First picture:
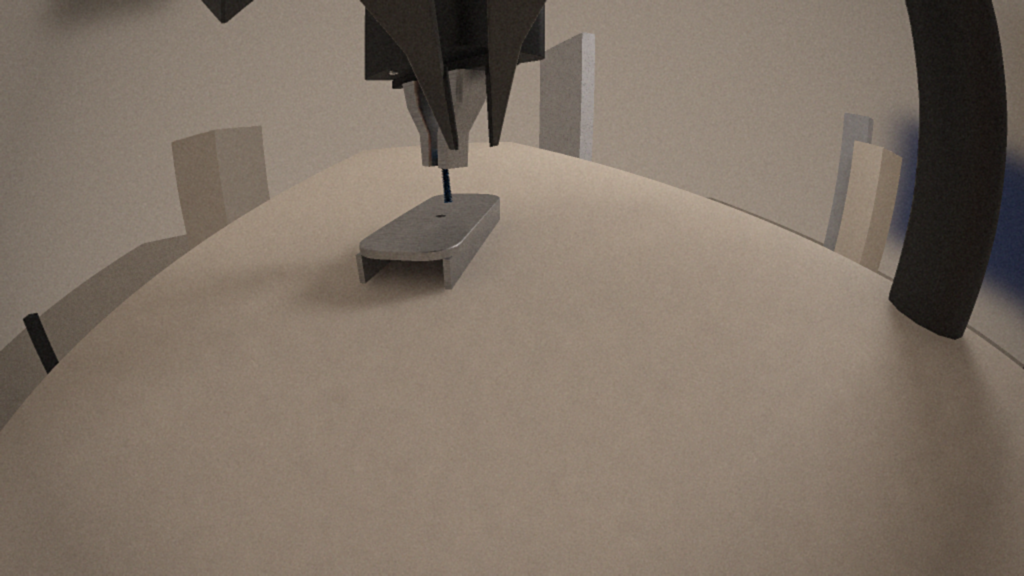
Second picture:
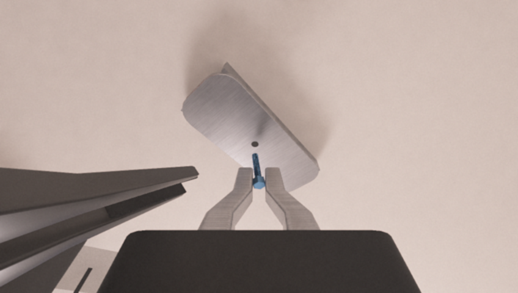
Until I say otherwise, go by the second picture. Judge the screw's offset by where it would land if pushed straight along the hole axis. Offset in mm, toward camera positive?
-5 mm
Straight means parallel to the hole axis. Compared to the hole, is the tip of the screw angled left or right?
Left.
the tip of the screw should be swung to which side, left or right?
right
